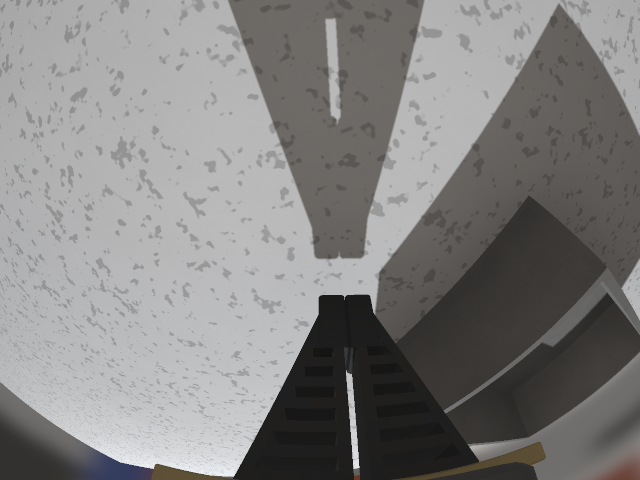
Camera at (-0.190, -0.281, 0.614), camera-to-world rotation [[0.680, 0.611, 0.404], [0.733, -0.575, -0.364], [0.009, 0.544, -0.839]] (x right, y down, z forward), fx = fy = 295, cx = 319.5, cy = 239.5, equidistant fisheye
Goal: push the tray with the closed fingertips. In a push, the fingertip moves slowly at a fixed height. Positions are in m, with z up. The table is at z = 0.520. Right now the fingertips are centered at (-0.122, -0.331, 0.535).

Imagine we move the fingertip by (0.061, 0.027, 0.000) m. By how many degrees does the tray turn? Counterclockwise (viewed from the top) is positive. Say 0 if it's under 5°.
0

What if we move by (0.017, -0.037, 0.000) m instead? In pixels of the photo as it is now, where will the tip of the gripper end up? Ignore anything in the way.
(307, 363)
